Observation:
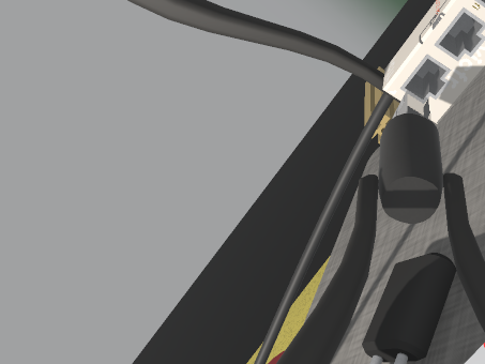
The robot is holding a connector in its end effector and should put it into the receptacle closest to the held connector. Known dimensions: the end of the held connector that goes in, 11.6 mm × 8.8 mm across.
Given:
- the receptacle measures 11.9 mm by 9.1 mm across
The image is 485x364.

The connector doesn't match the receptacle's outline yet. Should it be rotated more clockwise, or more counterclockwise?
It should be rotated more clockwise.

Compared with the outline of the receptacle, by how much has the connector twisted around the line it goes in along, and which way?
Anticlockwise, 10°.

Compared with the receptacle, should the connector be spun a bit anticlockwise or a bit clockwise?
clockwise

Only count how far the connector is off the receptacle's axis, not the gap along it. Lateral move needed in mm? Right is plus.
4.7 mm

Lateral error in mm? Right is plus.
-4.7 mm

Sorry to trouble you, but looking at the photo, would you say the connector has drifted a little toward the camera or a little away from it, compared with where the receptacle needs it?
away

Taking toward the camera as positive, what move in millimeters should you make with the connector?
2.7 mm

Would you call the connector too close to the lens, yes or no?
No
